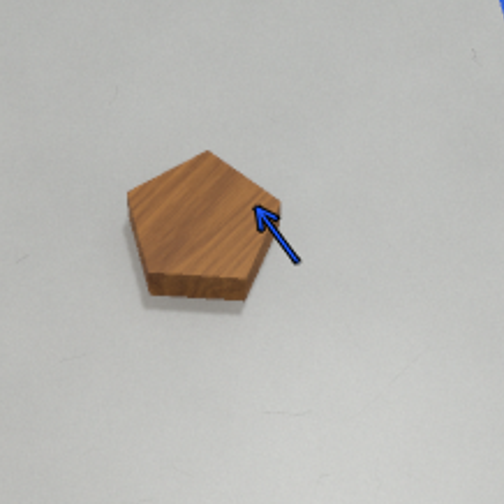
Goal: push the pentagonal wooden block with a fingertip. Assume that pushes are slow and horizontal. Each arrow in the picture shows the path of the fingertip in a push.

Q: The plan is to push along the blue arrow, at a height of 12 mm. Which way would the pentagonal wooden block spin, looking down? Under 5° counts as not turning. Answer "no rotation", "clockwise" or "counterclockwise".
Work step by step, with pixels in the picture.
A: The push goes from (296, 260) to (257, 208).
In the picture, it goes mostly up.
The center of mass is at (202, 230).
The push's line passes right of the center of mass.
Pushing up, right of the center of mass, turns it counterclockwise.
Answer: counterclockwise
